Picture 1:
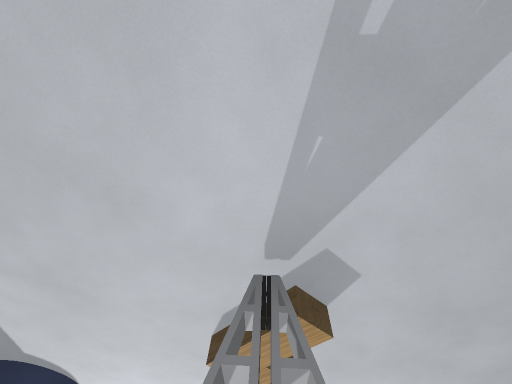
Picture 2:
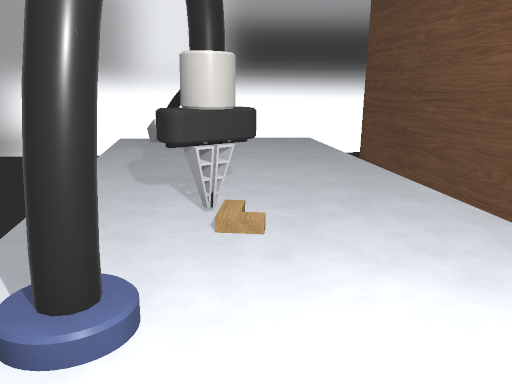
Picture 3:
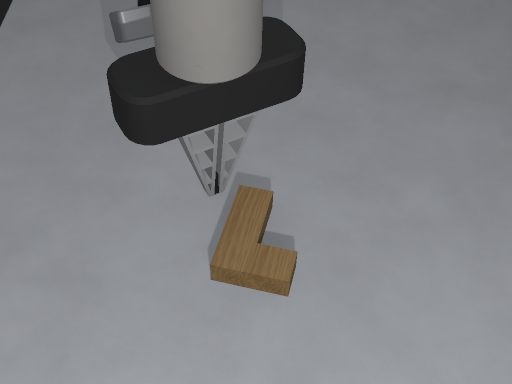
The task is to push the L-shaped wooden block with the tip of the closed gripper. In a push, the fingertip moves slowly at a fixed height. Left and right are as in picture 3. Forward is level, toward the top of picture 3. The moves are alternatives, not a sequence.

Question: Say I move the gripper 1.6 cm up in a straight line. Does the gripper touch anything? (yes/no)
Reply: no

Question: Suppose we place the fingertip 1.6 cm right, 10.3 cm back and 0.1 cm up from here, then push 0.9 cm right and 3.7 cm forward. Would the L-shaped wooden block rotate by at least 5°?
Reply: No.

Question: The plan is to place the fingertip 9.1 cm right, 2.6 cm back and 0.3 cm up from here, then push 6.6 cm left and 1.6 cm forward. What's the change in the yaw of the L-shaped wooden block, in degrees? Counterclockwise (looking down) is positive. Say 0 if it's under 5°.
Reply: 28

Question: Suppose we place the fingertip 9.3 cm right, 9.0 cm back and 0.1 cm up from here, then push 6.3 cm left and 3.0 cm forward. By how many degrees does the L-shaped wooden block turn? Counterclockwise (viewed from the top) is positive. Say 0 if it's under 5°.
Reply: -19

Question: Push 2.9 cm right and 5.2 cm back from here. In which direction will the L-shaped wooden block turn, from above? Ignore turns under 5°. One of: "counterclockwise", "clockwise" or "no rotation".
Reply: clockwise

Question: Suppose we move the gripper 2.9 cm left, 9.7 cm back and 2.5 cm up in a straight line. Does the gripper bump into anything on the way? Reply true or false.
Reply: false
